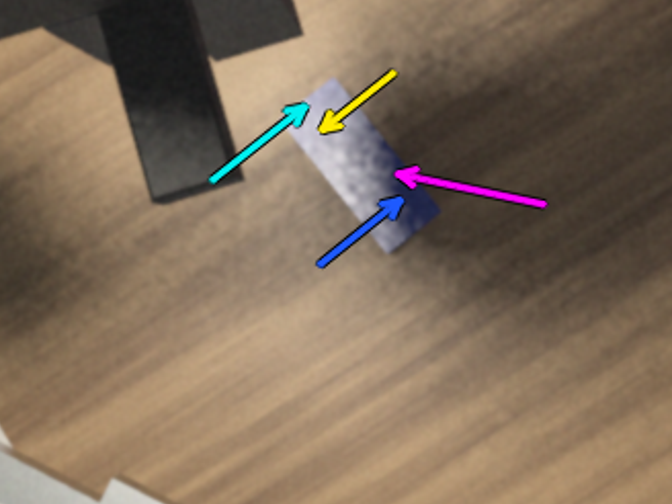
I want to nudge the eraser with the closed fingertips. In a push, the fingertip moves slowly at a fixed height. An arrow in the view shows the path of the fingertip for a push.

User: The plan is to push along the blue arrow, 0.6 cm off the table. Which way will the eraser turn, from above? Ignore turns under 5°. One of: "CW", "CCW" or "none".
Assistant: CCW

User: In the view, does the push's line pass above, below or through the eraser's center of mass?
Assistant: Below it

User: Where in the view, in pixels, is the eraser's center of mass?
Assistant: [361, 166]

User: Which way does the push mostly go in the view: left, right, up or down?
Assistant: right
